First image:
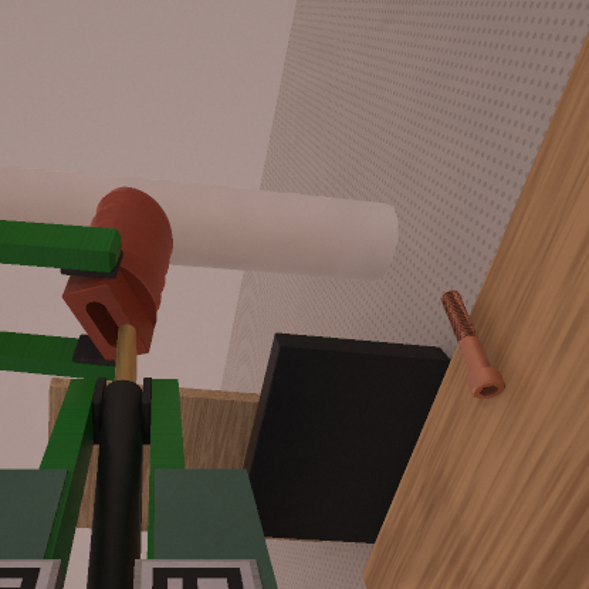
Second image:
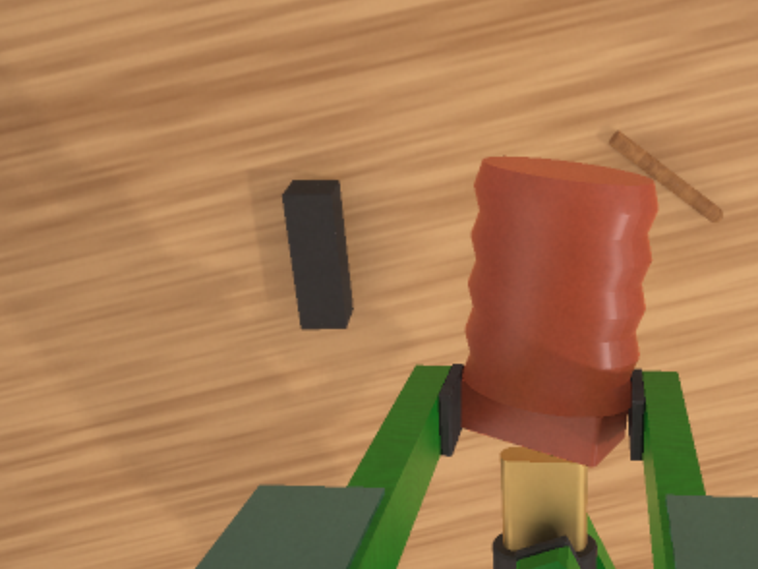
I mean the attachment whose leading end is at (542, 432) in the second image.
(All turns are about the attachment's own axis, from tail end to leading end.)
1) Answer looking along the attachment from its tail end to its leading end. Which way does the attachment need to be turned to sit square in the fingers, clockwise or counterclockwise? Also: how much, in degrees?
Counterclockwise, 23°
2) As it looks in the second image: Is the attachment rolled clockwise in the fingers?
Yes
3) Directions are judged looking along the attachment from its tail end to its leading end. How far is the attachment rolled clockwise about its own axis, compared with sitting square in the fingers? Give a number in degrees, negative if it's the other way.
23
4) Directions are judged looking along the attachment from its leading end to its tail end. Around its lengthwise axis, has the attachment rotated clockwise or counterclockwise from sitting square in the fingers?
Counterclockwise
